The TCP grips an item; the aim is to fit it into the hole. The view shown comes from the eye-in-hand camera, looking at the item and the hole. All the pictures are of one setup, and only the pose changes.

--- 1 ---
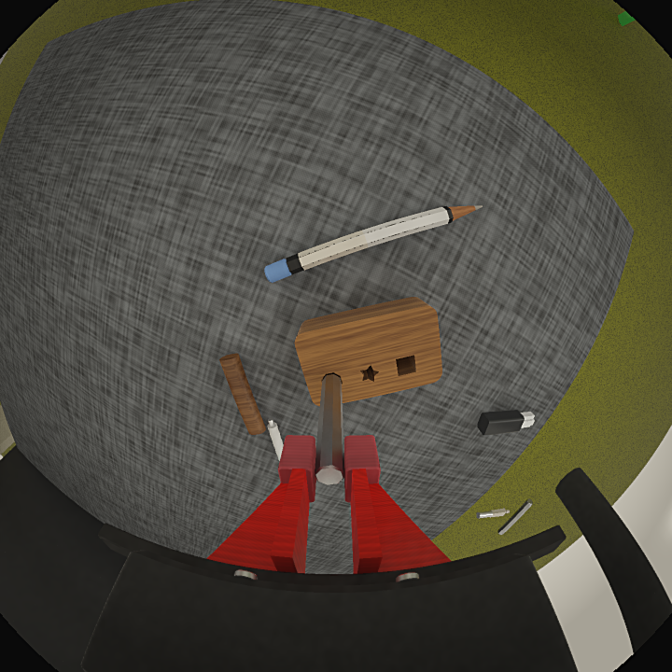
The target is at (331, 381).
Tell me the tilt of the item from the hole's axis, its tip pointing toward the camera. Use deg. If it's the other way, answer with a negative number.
0
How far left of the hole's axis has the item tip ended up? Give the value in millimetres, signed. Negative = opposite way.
0.0
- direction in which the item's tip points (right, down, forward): [0.00, -0.33, 0.95]

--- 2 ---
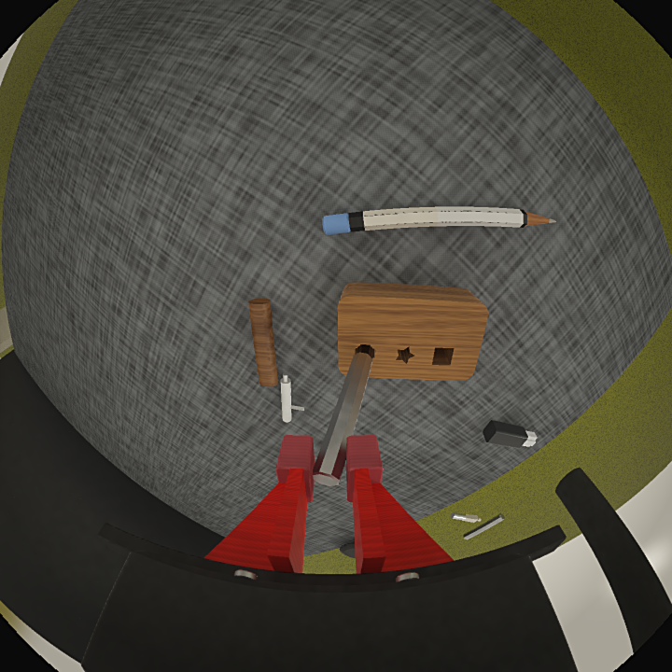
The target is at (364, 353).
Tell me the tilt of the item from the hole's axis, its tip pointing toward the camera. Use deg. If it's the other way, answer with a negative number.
8
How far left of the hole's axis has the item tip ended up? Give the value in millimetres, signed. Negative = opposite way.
0.8
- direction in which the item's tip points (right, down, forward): [0.26, -0.56, 0.79]

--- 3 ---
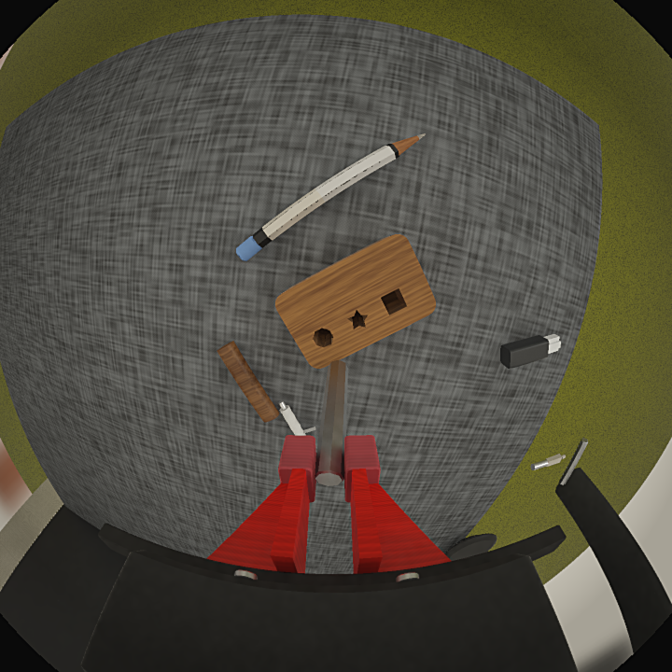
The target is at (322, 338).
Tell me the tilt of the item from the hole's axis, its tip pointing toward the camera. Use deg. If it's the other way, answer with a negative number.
11
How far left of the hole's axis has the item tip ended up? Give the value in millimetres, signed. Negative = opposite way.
-9.3
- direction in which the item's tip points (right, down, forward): [0.05, -0.48, 0.88]

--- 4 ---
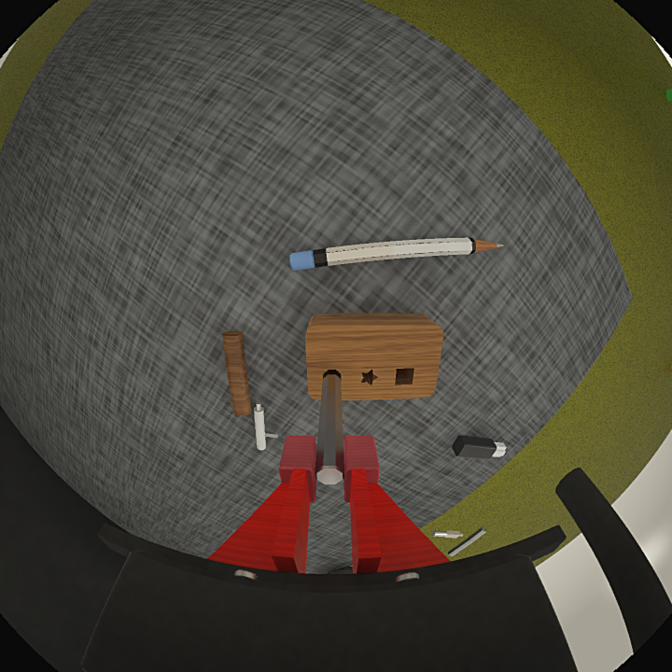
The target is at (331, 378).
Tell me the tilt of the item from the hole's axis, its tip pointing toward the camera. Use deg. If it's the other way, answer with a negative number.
0
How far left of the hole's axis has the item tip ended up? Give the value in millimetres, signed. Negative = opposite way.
0.0
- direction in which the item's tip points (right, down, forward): [0.00, -0.33, 0.95]

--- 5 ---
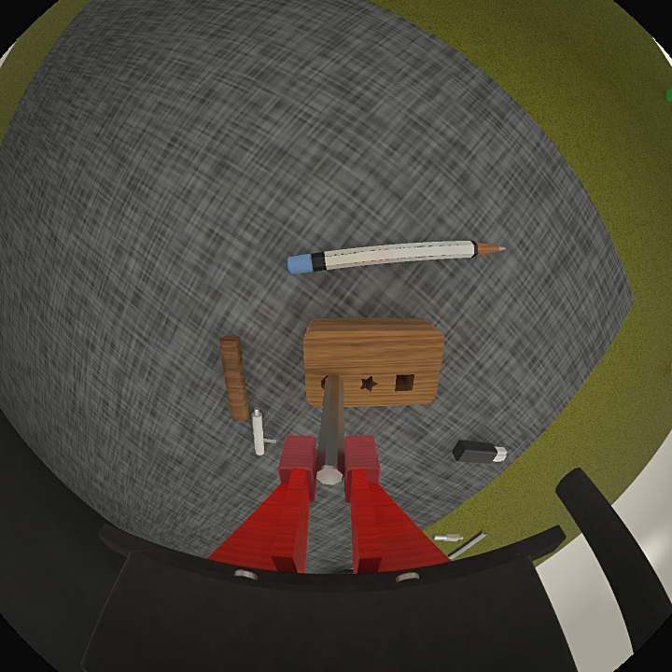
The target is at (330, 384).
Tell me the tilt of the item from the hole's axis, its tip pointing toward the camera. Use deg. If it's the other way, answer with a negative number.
0
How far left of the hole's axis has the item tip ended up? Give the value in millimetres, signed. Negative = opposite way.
-1.9
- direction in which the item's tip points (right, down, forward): [0.02, -0.33, 0.94]

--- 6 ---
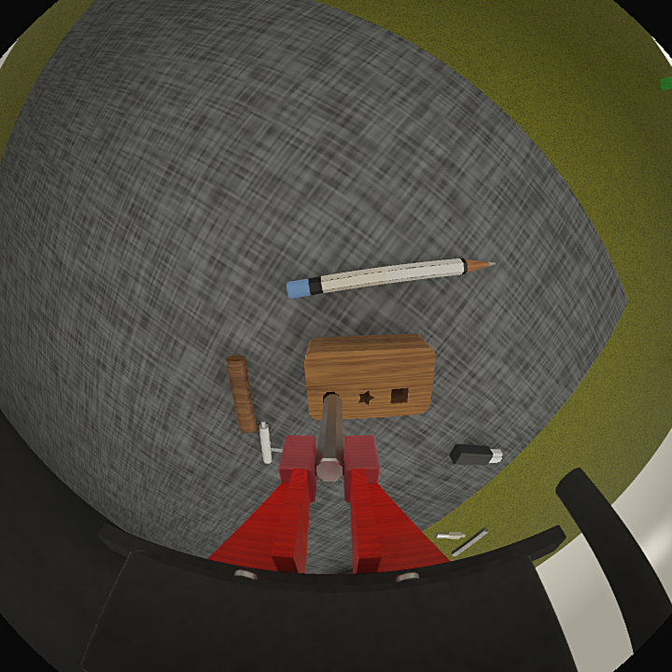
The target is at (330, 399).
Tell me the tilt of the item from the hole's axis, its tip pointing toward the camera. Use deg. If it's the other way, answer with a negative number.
-13
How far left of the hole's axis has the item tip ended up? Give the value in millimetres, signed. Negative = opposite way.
-1.3
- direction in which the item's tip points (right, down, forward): [0.01, -0.11, 0.99]

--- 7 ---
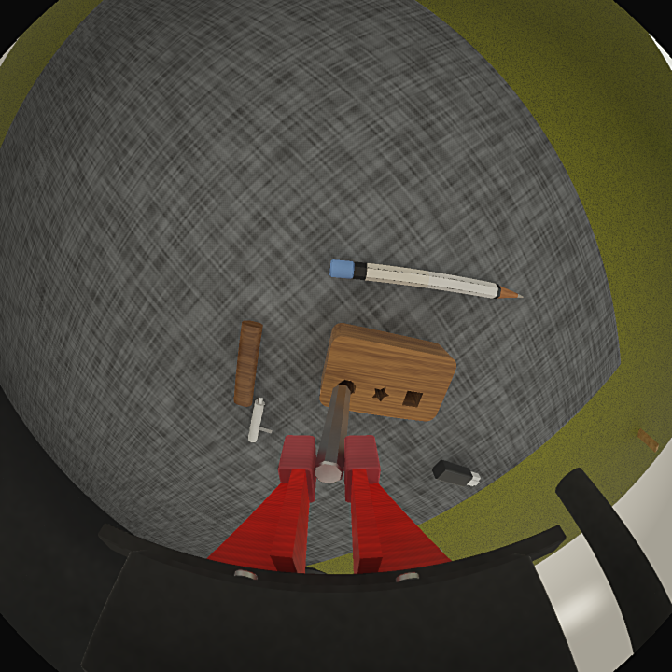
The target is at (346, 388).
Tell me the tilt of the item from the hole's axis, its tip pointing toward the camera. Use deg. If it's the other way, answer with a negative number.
-7
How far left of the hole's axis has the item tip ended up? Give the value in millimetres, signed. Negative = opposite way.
2.9
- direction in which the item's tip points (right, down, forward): [0.08, -0.21, 0.97]

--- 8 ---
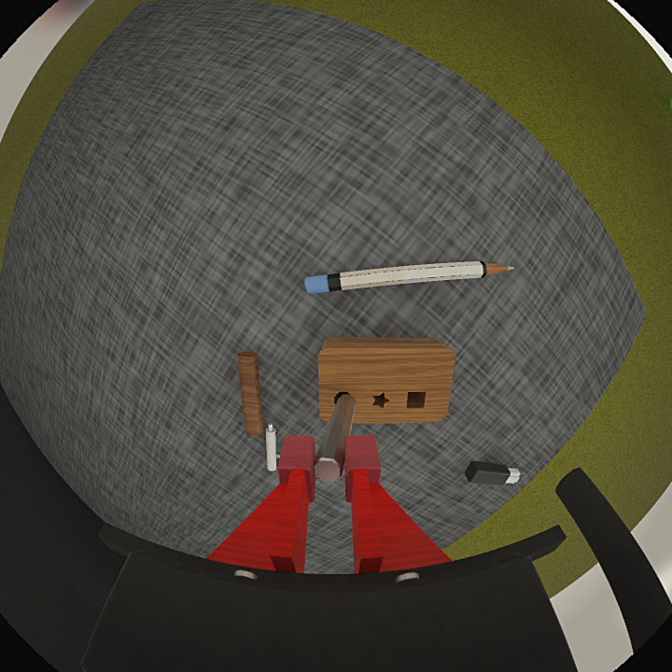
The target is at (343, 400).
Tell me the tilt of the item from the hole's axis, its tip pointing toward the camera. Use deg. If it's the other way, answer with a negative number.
-6
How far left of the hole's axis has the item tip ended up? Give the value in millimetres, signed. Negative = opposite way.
-2.1
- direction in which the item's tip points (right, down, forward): [0.14, -0.11, 0.98]
